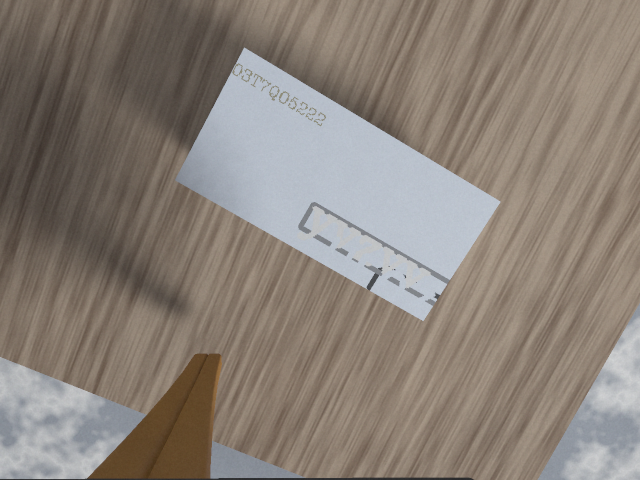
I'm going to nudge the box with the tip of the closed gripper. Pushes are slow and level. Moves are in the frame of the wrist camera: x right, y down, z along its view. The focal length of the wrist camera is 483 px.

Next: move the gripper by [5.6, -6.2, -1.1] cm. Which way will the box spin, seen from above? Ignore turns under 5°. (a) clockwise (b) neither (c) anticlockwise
c

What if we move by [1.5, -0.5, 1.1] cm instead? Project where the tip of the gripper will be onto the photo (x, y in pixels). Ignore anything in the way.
[262, 335]
